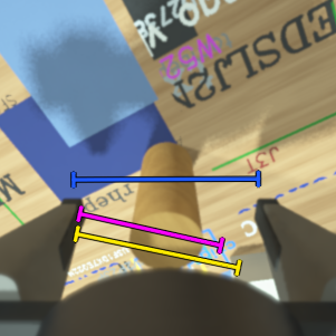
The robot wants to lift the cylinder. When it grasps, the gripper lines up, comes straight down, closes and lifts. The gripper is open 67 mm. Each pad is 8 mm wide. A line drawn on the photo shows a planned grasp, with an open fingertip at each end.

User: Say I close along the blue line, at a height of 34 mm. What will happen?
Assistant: It's held firmly, and lifts cleanly.
